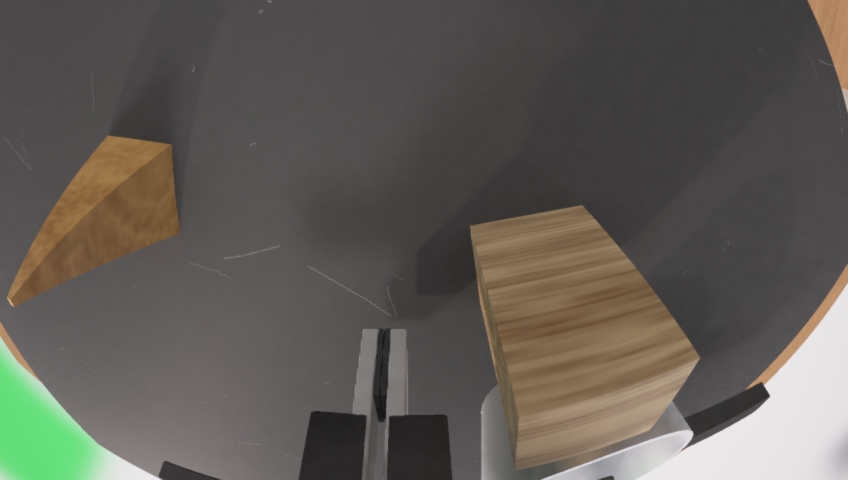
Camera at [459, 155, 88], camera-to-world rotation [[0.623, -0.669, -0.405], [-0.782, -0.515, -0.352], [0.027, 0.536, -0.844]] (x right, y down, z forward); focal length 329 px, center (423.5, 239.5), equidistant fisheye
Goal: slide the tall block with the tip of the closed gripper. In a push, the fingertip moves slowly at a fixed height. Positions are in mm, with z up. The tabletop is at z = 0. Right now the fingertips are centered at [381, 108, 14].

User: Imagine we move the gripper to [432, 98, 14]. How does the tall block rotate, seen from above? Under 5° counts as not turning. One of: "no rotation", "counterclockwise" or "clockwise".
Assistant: clockwise

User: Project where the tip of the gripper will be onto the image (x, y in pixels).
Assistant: [512, 267]
